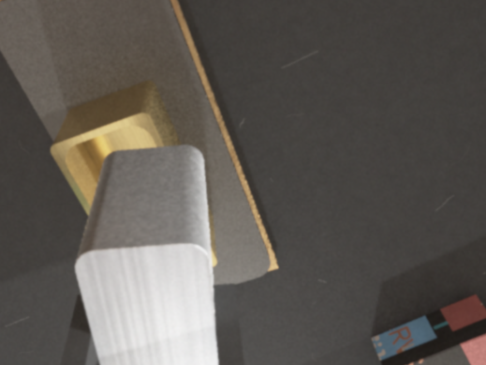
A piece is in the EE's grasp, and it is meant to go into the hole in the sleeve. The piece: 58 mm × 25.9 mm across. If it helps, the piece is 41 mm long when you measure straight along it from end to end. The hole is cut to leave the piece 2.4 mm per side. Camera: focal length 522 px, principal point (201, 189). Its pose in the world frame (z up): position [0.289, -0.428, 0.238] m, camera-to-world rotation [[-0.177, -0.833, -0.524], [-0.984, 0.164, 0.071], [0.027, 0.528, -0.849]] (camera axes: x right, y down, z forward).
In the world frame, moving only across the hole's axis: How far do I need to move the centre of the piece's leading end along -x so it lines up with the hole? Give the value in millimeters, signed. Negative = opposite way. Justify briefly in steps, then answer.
Move right ≈ -8.4 mm, along [-0.30, -0.95, 0.00]
Move farther from the camera ≈ 15.7 mm, along [-0.95, 0.30, 0.00]
x: -8.4 × -0.3 + 15.7 × -0.95 = -12.4 mm
So: 12.4

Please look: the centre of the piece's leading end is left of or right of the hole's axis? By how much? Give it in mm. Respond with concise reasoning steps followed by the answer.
Leading end at (163, 239), hole at (139, 210)
Gap along the axis ≈ 35.8 mm
Pushed straight in, it lands at (167, 174)
Its miss has a component of 24.2 px right
Scale that way ≈ 2.89 px/mm
Offset = 24.2 / 2.89 = 8.4 mm
So: right, 8.4 mm

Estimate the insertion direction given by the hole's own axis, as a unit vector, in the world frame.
[0.00, 0.00, -1.00]

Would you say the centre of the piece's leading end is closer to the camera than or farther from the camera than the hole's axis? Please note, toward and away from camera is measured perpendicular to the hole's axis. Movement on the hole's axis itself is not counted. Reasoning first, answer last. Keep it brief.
Leading end at (163, 239), hole at (139, 210)
Gap along the axis ≈ 35.8 mm
Pushed straight in, it lands at (167, 174)
Its miss has a component of 38.2 px closer to the camera
Scale that way ≈ 2.44 px/mm
Offset = 38.2 / 2.44 = 15.7 mm
So: closer

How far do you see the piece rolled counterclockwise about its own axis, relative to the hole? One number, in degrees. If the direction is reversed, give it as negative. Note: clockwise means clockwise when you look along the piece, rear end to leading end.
-16

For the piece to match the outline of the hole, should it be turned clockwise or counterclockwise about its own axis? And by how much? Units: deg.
counterclockwise, 16°

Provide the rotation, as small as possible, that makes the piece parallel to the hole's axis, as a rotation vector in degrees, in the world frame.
[0, 0, 0]

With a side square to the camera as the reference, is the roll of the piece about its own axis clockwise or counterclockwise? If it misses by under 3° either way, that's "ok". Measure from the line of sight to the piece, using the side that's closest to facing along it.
counterclockwise

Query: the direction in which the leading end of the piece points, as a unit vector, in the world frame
[0.00, 0.00, -1.00]
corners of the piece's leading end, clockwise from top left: (100, 151), (202, 143), (215, 310), (132, 316)
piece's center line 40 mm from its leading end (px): (157, 351)
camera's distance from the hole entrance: 18.6 cm
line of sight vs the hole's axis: 34°
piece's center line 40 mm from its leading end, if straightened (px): (157, 351)
